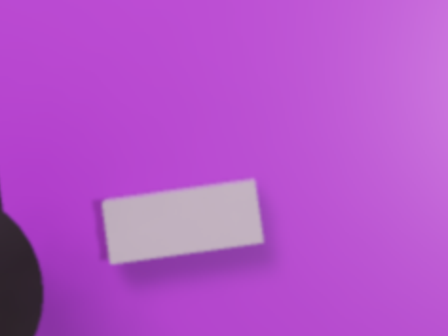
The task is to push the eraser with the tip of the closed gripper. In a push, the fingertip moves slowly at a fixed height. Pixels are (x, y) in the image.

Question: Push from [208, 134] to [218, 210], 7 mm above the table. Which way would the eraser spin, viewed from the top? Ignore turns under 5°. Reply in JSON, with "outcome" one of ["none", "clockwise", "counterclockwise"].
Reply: {"outcome": "clockwise"}

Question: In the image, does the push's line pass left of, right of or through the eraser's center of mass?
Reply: Right of it

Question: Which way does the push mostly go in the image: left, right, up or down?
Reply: down
